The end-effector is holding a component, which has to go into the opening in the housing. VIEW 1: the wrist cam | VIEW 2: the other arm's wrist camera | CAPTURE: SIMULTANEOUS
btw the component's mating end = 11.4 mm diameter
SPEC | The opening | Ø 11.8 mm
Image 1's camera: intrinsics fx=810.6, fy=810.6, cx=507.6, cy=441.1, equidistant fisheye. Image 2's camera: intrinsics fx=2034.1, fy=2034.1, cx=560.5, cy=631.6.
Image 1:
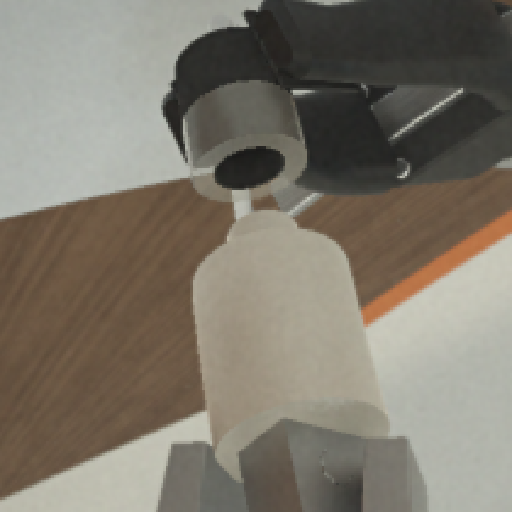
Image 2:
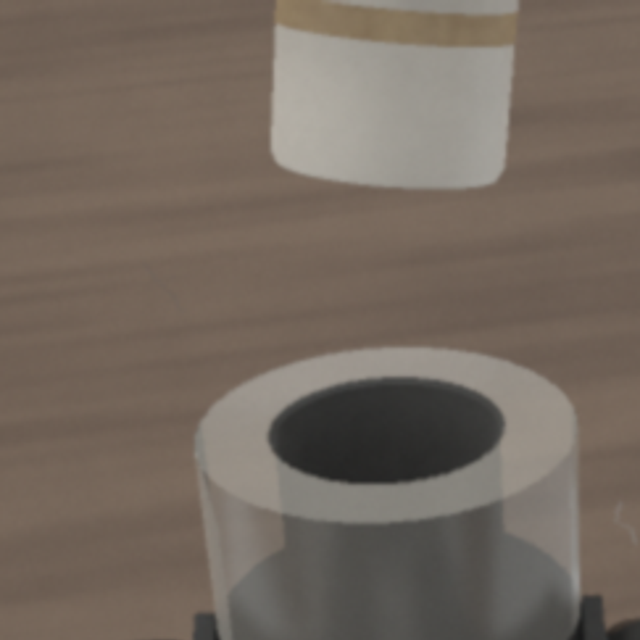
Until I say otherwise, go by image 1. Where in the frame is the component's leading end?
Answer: (262, 233)
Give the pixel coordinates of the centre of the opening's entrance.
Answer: (249, 169)
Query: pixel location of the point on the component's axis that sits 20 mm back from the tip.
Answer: (280, 336)
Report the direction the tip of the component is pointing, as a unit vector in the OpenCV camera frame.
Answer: [-0.30, -0.87, 0.39]
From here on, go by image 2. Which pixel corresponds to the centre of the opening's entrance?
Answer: (386, 428)
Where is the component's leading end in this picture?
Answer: (387, 168)
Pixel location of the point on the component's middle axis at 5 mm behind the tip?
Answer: (393, 63)
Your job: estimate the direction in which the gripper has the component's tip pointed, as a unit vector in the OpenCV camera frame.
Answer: [-0.09, 0.93, 0.36]
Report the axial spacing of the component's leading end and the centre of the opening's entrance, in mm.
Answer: 13.5
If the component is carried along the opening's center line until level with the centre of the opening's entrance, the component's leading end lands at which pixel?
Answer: (404, 415)
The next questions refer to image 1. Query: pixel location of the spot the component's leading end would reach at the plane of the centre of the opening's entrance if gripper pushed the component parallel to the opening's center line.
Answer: (247, 164)
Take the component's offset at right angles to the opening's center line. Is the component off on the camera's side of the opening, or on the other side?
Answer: the camera's side
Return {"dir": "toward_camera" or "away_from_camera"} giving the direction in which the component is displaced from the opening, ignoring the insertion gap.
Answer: {"dir": "toward_camera"}
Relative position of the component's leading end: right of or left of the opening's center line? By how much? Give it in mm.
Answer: 0.3 mm left
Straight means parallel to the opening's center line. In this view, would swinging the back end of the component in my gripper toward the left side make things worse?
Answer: Yes
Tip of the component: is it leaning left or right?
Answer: Right.
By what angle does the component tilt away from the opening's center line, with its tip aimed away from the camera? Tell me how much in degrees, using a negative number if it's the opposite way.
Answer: 12.9
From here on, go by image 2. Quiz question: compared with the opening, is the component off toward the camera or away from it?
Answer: Away from it
